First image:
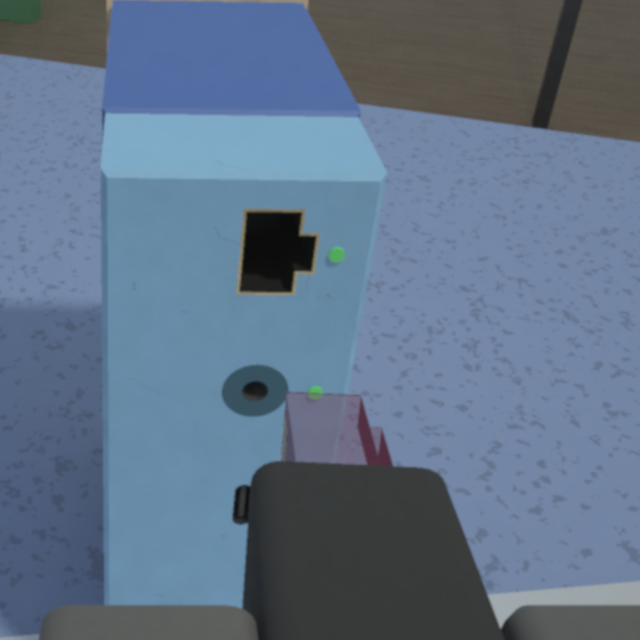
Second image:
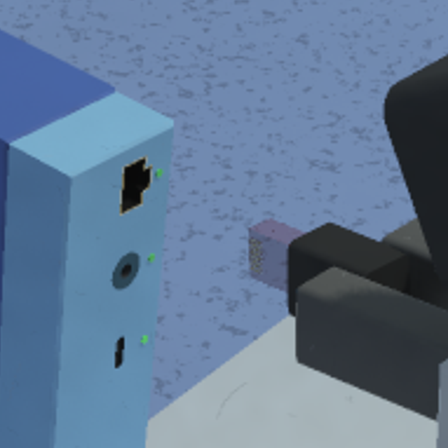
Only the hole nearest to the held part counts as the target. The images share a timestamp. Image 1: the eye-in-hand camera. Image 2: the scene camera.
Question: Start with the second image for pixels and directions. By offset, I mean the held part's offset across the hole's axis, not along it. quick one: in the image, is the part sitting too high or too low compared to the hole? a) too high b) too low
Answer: a
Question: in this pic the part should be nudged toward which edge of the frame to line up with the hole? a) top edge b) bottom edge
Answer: b
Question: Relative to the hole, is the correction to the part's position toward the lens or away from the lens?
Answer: Away from the lens
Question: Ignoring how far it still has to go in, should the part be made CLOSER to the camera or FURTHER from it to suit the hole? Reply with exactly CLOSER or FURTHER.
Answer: FURTHER
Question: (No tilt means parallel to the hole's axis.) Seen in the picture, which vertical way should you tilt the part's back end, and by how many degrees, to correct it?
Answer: Down, 4°
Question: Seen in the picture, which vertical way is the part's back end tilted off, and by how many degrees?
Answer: Up, 4°
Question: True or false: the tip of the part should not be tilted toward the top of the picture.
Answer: False
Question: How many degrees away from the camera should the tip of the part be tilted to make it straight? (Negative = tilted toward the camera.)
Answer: -9°
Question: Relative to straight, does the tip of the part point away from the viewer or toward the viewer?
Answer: away
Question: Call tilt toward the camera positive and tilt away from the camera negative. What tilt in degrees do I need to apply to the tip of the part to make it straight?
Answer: +9°
